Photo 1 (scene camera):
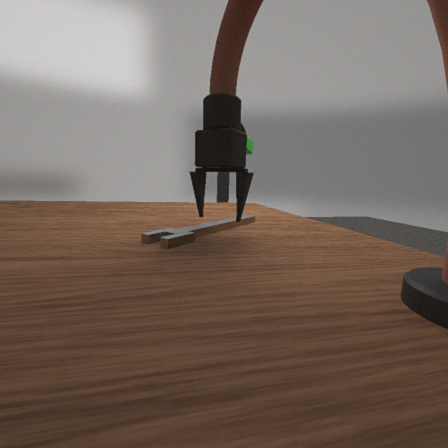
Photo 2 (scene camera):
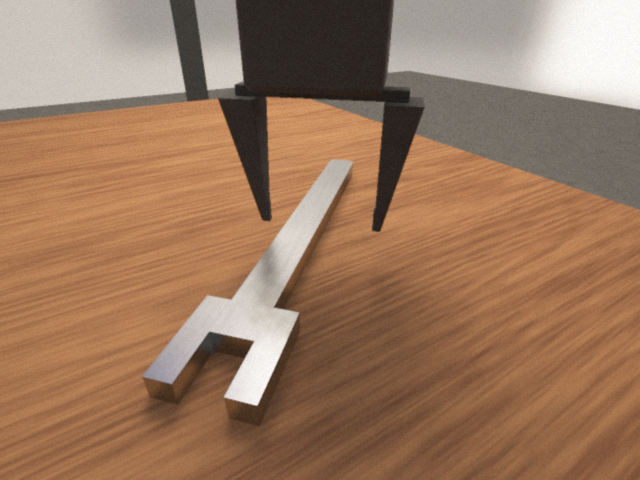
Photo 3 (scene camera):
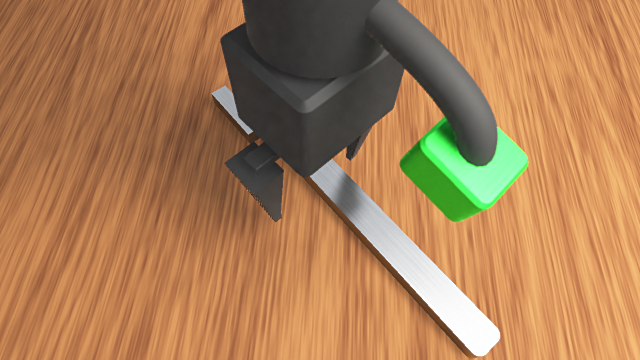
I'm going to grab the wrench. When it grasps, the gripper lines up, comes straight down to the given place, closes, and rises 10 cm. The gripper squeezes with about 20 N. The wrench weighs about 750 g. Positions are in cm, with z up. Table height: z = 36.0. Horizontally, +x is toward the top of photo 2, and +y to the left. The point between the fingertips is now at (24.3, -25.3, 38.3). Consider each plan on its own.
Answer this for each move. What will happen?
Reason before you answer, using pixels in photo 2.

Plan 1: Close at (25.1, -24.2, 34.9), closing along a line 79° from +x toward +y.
Open fingertips: (260, 255) and (351, 265)
Their height above the table: -1.1 cm
Way in: a finger hits the table at (352, 255).
Answer: A finger hits the table on the way in.

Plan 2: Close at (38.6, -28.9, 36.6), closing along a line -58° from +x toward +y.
Open fingertips: (328, 176) and (382, 163)
Their height above the table: 0.6 cm
Way in: a finger hits the wrench at (327, 167).
Answer: A finger hits the wrench on the way in.

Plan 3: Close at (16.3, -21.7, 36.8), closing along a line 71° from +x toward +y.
Open fingertips: (188, 317) and (311, 350)
Their height above the table: 0.8 cm
Way in: clear.
The fingers overlap it by 0.6 cm from their tips.
Width at the pads: 5.0 cm
Once gripped, the pads press on it about 5° from head-on.
Weight: about 750 g
Center of mass: (296, 242), 8.7 cm horizontally from the middle of where it's gripped
That's more twist than the pads can resist.
Answer: It swings in the fingers, since they grip too far from its center of mass.

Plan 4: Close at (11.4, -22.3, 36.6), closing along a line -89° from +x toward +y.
Open fingertips: (150, 434) and (328, 433)
Their height above the table: 0.6 cm
Way in: clear.
Between the pads: nothing. They close 0.4 cm to the side of it.
Answer: The fingers miss it, and close on air.

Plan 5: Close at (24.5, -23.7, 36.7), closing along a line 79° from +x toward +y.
Open fingertips: (249, 239) and (345, 249)
Their height above the table: 0.7 cm
Way in: clear.
The fingers overlap it by 0.6 cm from their tips.
Width at the pads: 2.2 cm
Once gripped, the pads press on it head-on.
Weight: about 750 g
Center of mass: (296, 242), 0.2 cm horizontally from the middle of where it's gripped
The pads can hold that.
Answer: It's held firmly, and lifts cleanly.

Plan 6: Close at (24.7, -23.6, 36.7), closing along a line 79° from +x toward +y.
Open fingertips: (249, 237) and (344, 247)
Their height above the table: 0.7 cm
Way in: clear.
The fingers overlap it by 0.6 cm from their tips.
Width at the pads: 2.2 cm
Once gripped, the pads press on it about 5° from head-on.
Weight: about 750 g
Center of mass: (296, 242), 0.2 cm horizontally from the middle of where it's gripped
The pads can hold that.
Answer: It's held firmly, and lifts cleanly.

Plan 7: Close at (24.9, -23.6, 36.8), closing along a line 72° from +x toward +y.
Open fingertips: (251, 232) and (342, 247)
Their height above the table: 0.8 cm
Way in: clear.
The fingers overlap it by 0.5 cm from their tips.
Width at the pads: 2.2 cm
Once gripped, the pads press on it head-on.
Weight: about 750 g
Center of mass: (296, 242), 0.2 cm horizontally from the middle of where it's gripped
The pads can hold that.
Answer: It's held firmly, and lifts cleanly.

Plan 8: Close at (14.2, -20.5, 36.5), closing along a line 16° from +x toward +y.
Open fingertips: (209, 321) and (214, 444)
Their height above the table: 0.5 cm
Way in: a finger hits the wrench at (202, 309).
Answer: A finger hits the wrench on the way in.
